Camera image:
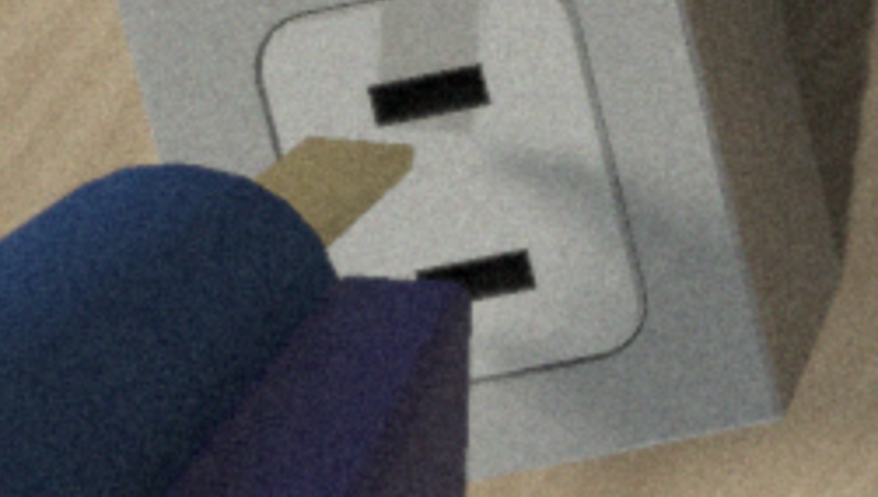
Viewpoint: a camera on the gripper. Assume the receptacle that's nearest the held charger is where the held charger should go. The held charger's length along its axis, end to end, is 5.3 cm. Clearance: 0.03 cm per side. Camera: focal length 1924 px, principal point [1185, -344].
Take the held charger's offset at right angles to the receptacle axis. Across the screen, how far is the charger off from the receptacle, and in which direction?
2.1 mm to the left
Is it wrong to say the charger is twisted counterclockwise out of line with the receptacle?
Yes
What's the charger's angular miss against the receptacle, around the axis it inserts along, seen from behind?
17 degrees clockwise
